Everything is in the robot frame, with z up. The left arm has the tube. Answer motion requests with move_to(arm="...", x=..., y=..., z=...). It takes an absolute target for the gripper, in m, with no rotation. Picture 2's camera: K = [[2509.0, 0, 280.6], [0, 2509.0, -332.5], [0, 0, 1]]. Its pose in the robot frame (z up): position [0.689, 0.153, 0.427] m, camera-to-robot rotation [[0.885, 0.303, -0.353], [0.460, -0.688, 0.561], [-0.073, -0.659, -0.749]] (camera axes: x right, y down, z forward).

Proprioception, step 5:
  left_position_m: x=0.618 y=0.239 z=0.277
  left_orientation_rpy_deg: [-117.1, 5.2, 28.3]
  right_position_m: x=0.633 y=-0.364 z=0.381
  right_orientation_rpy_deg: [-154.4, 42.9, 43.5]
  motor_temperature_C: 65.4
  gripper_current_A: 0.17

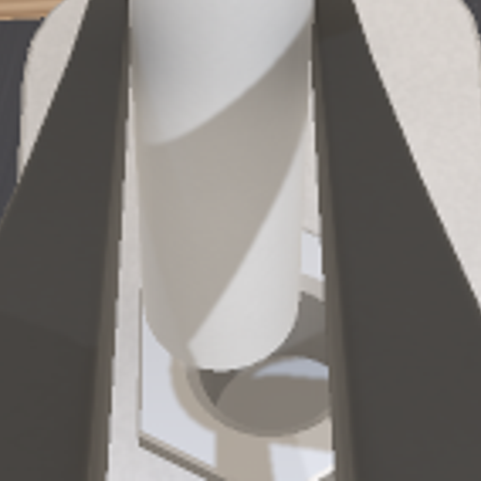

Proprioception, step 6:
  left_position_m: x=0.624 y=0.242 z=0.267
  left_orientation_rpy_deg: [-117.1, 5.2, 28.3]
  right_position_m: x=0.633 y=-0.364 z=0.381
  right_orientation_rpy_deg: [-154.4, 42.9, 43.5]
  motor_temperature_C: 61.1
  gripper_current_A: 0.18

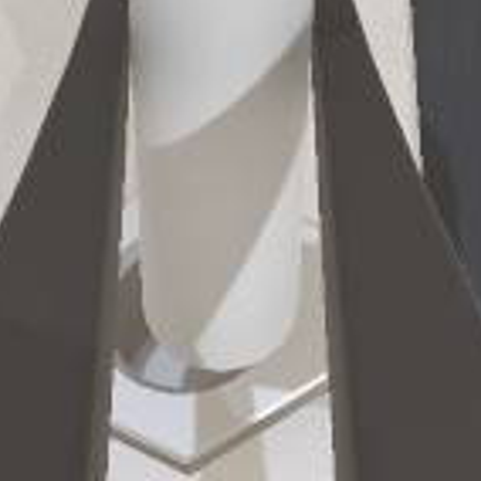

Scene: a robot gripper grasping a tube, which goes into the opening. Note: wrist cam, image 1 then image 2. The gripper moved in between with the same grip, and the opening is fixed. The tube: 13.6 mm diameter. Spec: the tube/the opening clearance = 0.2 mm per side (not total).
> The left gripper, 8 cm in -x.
move_to(arm="left", x=0.544, y=0.242, z=0.267)
